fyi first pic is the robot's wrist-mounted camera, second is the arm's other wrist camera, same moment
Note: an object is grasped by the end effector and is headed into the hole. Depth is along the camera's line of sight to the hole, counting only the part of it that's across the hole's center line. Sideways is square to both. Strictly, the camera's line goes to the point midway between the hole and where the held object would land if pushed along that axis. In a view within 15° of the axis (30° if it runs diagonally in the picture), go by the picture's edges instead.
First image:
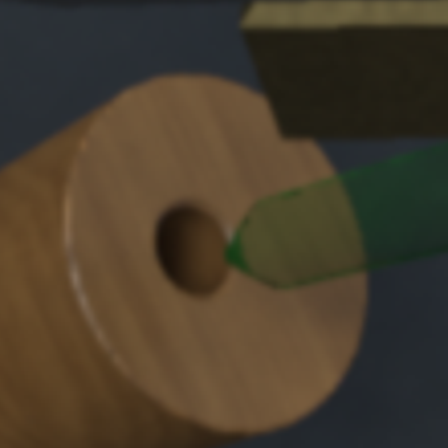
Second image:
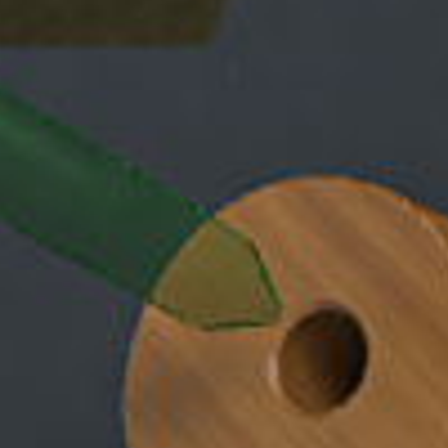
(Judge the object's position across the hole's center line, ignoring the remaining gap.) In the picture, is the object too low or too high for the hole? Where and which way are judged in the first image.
It's too low in the picture.
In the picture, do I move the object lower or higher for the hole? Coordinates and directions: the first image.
Move it higher in the picture.
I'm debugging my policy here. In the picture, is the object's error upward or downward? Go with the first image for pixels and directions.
Downward
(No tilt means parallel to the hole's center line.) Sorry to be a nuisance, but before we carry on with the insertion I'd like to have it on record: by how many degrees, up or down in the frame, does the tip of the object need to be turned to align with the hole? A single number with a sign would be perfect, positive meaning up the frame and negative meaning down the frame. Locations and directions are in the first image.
-5°
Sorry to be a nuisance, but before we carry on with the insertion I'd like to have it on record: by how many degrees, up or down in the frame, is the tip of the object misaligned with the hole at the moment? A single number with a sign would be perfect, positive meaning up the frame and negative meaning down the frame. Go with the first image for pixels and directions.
+5°
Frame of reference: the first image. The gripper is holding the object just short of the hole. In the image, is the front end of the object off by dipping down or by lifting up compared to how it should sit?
up
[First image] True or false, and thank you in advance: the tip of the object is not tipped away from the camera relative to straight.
False
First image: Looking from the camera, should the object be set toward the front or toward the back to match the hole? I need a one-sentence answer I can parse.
It should be set toward the back.
